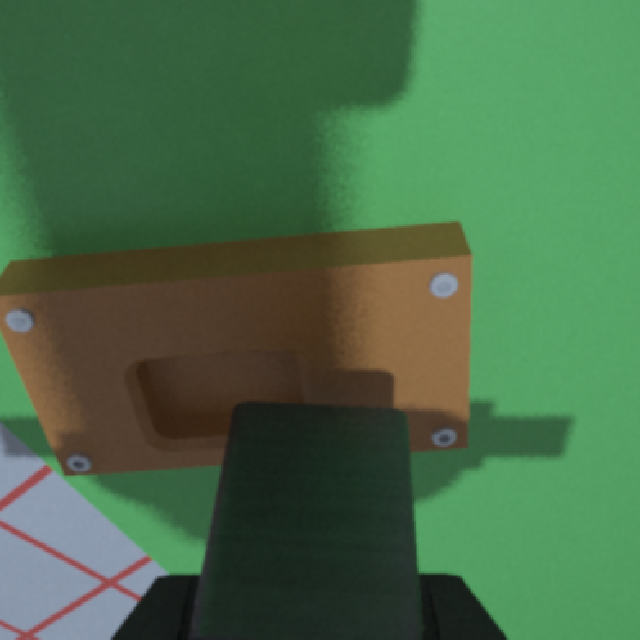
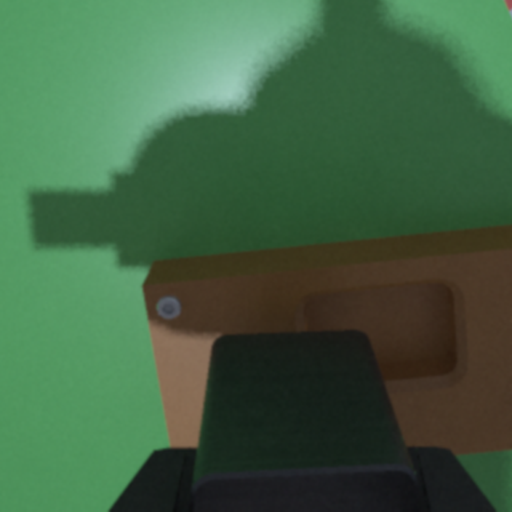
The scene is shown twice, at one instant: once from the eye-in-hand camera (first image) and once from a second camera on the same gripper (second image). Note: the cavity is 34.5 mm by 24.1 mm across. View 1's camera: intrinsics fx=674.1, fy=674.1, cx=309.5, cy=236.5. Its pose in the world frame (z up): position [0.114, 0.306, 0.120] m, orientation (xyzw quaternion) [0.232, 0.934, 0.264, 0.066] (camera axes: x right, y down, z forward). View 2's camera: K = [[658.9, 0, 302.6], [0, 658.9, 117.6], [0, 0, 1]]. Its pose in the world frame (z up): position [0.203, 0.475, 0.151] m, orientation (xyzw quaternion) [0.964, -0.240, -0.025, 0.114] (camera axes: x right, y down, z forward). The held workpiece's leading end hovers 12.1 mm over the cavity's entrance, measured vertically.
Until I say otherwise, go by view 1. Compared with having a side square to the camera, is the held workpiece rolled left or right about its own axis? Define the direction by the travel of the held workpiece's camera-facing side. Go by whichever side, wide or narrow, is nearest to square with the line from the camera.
left
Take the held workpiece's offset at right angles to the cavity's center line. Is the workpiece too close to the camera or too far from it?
Too close
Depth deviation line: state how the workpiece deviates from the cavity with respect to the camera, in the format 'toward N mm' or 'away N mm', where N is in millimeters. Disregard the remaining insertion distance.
toward 3.7 mm
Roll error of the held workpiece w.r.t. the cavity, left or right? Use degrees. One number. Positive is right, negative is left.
5.9
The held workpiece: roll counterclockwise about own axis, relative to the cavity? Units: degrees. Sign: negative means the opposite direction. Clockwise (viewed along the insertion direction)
-5.9
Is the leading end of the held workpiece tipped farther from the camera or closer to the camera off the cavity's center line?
closer
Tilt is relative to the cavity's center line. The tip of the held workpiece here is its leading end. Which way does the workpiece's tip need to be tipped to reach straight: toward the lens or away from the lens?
Away from the lens, by 4.4°.
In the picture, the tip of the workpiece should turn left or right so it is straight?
left
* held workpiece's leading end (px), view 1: (319, 441)
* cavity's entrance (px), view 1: (222, 403)
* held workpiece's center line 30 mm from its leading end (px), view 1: (310, 595)
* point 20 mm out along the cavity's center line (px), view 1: (210, 481)
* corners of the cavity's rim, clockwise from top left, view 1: (129, 367), (295, 354), (308, 436), (155, 447)
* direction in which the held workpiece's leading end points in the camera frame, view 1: [0.06, -0.58, 0.81]
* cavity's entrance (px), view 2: (382, 340)
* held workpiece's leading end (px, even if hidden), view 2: (291, 381)
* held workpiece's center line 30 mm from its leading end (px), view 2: (300, 481)
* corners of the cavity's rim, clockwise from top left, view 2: (302, 300), (455, 285), (460, 379), (312, 393)
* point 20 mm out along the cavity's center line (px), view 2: (395, 396)
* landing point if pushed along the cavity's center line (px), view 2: (292, 348)
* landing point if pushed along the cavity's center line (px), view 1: (319, 396)
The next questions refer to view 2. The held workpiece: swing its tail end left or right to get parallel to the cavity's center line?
left
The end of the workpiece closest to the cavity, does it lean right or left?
It leans left.
